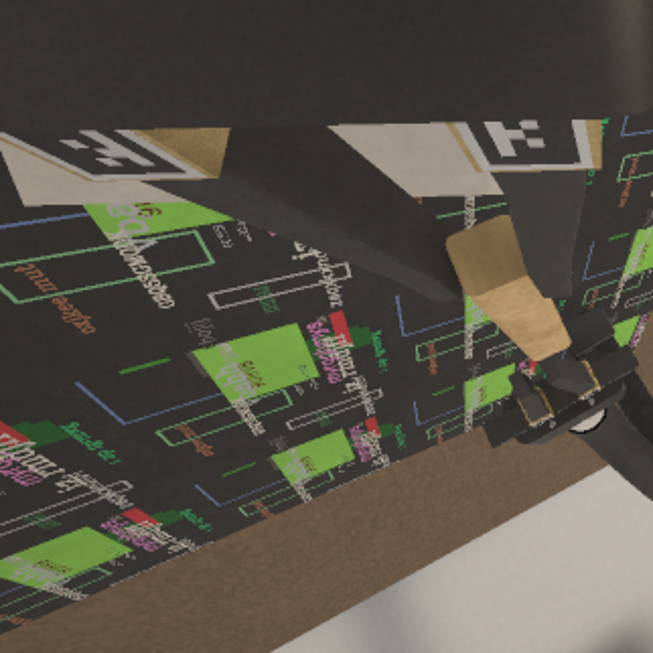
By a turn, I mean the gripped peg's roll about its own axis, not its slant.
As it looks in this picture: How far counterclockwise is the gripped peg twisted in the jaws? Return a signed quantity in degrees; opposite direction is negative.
25

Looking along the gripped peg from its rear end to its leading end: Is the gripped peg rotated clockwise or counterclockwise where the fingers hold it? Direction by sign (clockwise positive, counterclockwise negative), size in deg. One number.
-25

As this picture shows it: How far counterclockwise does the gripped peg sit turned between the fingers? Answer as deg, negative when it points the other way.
25

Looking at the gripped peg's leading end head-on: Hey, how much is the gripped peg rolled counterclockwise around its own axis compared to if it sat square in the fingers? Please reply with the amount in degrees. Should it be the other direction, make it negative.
-25
